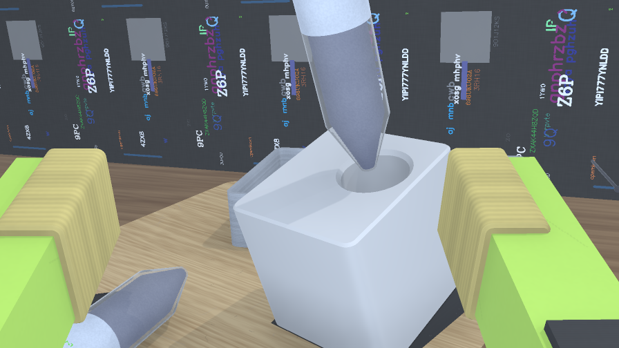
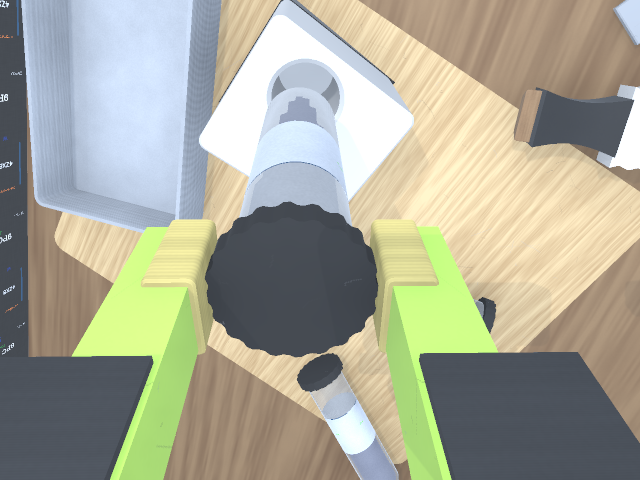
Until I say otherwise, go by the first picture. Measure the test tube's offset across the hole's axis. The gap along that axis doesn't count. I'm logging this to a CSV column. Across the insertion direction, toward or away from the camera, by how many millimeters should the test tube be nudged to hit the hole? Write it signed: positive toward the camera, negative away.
3
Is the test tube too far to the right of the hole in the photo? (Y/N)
N
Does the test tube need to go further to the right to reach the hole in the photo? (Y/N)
Y
